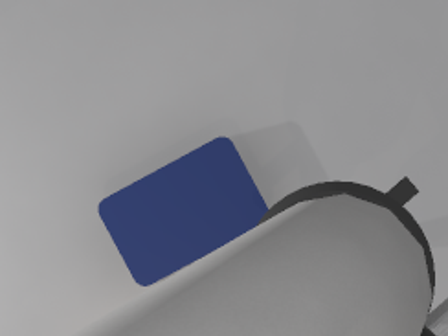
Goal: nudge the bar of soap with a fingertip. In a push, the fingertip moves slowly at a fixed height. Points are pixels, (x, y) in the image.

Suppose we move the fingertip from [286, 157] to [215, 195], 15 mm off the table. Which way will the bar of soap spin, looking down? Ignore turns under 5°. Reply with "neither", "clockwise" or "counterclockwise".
neither
